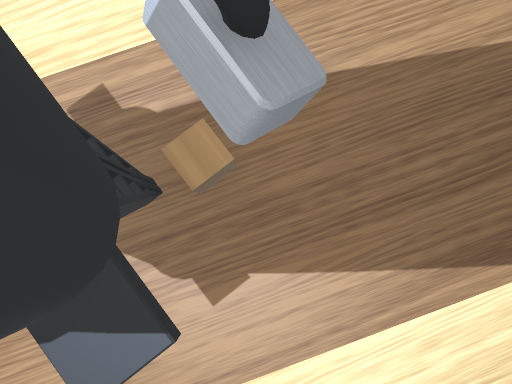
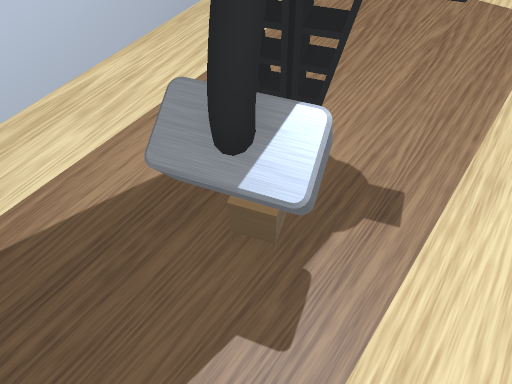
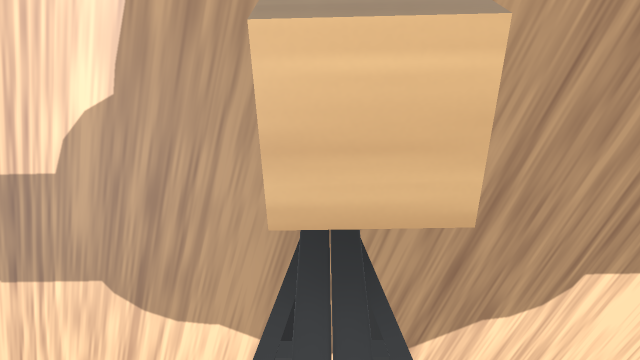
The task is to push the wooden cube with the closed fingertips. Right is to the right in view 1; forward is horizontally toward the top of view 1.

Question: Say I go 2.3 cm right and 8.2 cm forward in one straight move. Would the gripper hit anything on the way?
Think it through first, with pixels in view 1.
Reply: Path of the gripper's tip: (148, 192) to (191, 53)
Height above the table: 0.5 cm to 0.5 cm
After 1.9 cm, a finger hits the wooden cube at (162, 150).
Answer: Yes
